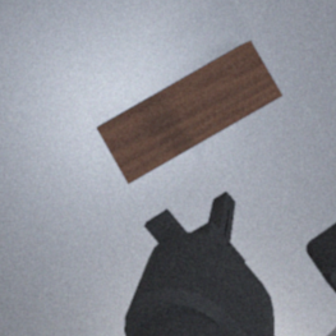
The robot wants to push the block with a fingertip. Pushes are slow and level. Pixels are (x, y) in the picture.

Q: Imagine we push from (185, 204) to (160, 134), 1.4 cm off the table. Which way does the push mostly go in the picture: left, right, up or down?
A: up

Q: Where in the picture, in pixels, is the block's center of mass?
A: (186, 111)

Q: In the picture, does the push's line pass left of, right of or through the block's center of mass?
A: Left of it

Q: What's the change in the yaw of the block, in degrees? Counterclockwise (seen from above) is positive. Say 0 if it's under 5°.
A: -16
